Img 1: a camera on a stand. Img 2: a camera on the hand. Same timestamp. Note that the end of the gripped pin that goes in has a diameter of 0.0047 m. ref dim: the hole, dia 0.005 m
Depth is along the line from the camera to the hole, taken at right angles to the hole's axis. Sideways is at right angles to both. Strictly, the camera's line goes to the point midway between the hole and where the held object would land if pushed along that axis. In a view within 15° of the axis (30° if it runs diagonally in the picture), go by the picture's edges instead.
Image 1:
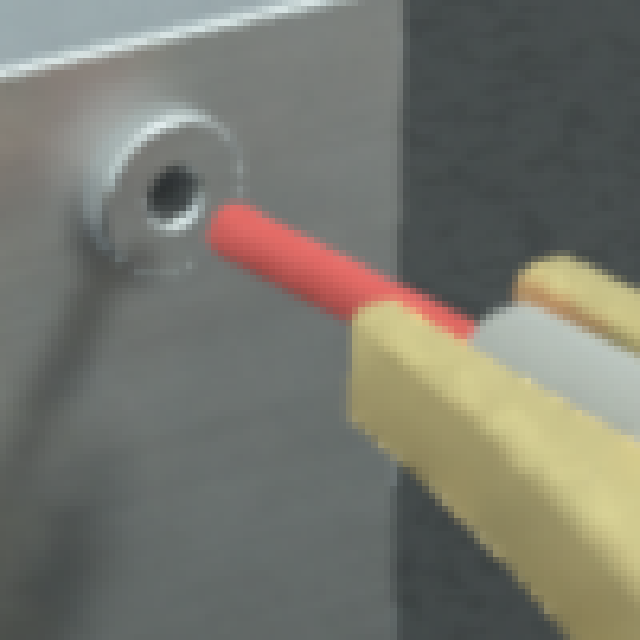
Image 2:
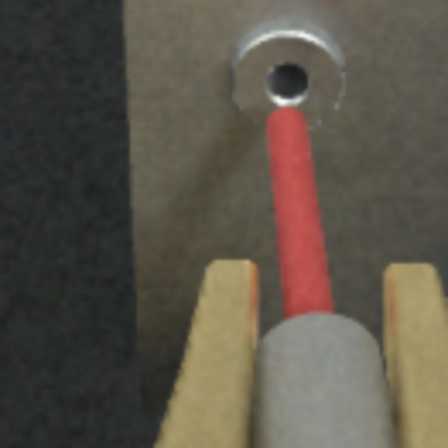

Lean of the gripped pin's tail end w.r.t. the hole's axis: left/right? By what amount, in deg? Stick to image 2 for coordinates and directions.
right, 5°

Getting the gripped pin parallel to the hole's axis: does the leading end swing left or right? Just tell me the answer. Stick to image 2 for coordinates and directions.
right

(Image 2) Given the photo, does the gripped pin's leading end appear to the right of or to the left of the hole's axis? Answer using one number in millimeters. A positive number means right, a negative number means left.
0.0
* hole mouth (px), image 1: (175, 197)
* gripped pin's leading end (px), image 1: (230, 230)
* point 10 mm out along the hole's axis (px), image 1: (240, 238)
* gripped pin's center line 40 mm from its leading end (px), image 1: (544, 393)
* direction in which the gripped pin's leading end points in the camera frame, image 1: [-0.70, -0.38, 0.61]
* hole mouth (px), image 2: (287, 83)
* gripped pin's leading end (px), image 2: (286, 125)
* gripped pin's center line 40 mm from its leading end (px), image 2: (321, 411)
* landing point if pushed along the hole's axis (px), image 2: (287, 82)
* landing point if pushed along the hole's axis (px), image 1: (175, 195)
